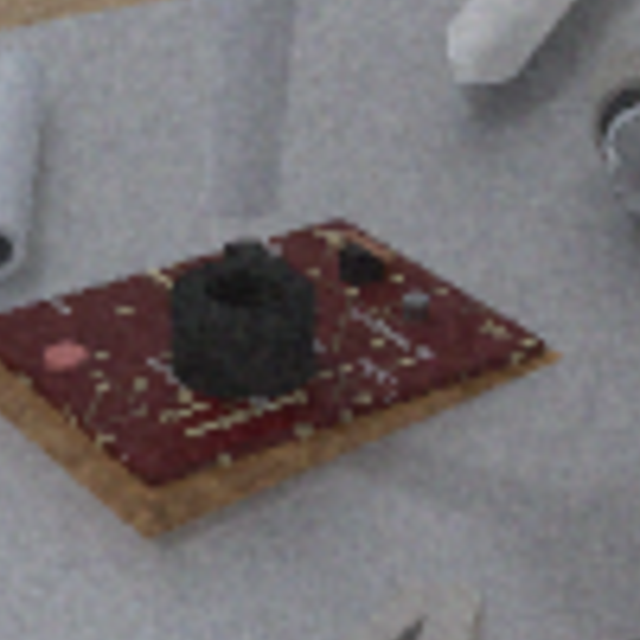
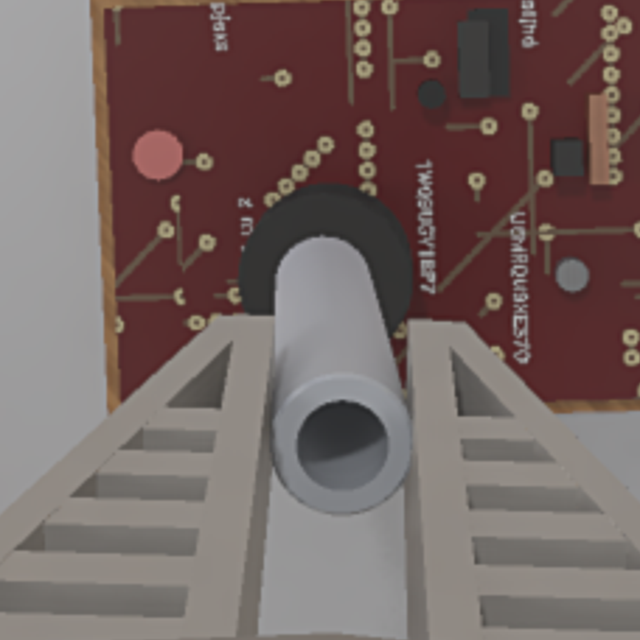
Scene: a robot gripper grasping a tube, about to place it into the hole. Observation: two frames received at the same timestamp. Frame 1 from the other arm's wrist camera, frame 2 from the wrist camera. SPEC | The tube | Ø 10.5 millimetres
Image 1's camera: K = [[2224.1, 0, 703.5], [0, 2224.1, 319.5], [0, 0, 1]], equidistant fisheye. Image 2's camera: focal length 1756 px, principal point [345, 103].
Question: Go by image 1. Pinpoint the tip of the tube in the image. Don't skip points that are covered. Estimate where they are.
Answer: [240, 204]
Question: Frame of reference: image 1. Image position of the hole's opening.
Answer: [243, 290]
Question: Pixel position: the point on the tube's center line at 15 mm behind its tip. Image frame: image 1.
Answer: [248, 101]
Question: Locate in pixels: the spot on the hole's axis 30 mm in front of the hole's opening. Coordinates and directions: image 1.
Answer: [248, 87]
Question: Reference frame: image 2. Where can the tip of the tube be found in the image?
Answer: [323, 283]
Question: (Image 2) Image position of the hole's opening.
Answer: [325, 280]
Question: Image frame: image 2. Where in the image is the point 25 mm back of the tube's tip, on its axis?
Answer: [328, 327]
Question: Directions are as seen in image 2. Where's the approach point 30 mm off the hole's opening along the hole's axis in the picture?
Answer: [312, 330]
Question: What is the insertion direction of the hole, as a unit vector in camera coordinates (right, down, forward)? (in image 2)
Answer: [0.03, -0.06, 1.00]
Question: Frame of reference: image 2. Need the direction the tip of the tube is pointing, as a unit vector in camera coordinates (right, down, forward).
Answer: [-0.03, -0.07, 1.00]
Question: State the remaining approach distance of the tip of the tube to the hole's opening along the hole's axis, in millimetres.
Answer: 12.2 mm
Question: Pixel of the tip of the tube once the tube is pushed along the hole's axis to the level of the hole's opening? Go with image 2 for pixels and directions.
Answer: [327, 266]
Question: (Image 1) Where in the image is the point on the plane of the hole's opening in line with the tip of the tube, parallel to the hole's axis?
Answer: [238, 284]
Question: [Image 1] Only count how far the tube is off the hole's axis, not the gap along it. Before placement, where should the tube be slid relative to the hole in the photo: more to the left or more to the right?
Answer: It should be slid more to the right.
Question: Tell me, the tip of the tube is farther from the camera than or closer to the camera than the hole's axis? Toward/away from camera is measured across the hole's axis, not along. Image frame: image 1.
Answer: farther
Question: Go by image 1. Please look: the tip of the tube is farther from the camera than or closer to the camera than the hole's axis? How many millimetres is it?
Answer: 1.7 mm farther
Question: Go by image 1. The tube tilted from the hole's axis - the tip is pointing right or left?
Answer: left
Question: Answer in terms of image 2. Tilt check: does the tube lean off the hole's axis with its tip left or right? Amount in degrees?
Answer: 4° left
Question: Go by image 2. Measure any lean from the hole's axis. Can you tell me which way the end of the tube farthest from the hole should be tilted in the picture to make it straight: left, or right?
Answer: Left
